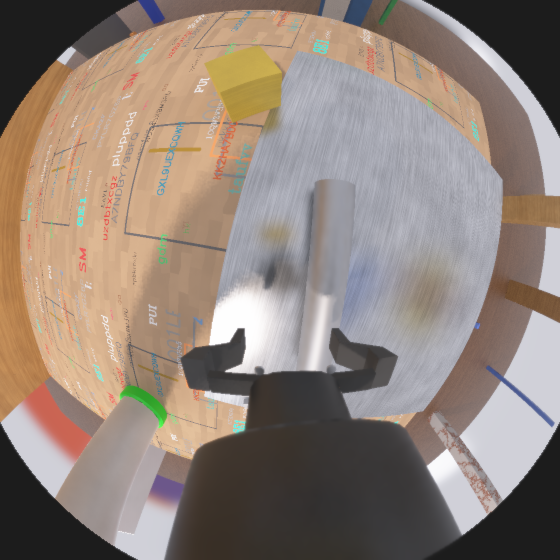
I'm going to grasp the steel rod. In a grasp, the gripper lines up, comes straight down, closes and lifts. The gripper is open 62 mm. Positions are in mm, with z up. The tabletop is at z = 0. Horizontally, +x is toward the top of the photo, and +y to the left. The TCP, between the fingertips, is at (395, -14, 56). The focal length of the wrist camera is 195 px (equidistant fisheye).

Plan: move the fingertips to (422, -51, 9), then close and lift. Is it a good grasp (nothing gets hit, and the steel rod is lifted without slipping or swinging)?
Yes

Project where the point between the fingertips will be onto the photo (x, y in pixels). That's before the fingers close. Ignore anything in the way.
(325, 285)

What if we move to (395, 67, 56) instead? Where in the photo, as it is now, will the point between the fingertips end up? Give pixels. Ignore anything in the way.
(183, 335)

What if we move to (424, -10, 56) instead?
(283, 301)
